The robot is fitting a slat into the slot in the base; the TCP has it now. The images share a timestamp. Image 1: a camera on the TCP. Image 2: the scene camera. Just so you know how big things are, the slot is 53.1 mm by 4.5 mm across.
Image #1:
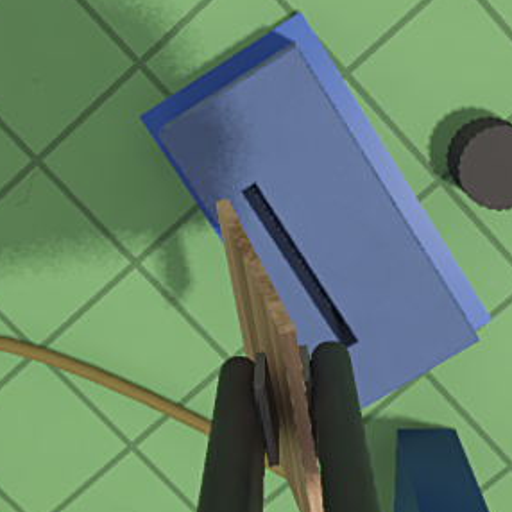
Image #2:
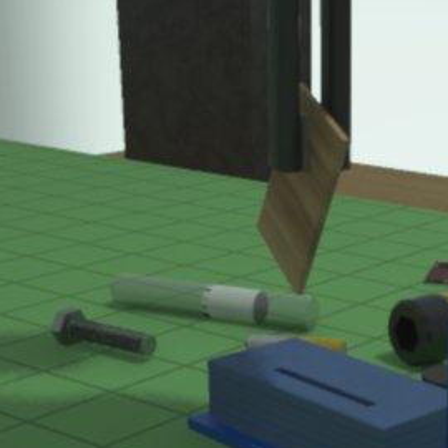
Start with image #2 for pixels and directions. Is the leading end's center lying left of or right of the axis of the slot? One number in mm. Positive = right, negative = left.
-15

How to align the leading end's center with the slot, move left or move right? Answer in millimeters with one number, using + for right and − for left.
15

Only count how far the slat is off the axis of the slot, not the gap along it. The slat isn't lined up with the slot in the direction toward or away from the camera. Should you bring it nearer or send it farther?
Nearer

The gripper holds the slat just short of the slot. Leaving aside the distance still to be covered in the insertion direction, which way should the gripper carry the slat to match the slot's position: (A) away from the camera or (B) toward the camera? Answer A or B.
B

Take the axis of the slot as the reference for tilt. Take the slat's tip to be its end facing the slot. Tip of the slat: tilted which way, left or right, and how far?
16° to the left

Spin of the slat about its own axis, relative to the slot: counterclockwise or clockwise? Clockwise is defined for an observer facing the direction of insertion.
clockwise

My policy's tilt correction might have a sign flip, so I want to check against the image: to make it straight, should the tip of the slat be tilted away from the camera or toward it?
The tip should be tilted toward the camera.

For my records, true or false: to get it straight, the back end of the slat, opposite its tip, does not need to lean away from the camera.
False
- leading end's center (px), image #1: (240, 300)
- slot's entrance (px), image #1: (300, 267)
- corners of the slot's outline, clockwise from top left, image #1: (241, 191), (255, 182), (358, 341), (344, 350)
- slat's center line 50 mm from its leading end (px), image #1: (298, 431)
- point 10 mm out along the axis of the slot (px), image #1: (301, 278)
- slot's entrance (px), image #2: (322, 385)
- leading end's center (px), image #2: (278, 260)
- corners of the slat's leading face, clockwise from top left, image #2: (256, 227), (263, 228), (302, 295), (295, 295)
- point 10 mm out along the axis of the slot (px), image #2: (322, 359)
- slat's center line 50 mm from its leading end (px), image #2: (317, 127)
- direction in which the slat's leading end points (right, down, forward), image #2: [-0.32, 0.85, 0.42]
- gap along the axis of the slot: 46 mm
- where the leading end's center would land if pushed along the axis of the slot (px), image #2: (280, 383)
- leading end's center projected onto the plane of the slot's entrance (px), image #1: (247, 250)

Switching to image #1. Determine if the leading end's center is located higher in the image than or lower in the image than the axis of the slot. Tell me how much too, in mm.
higher, 5 mm
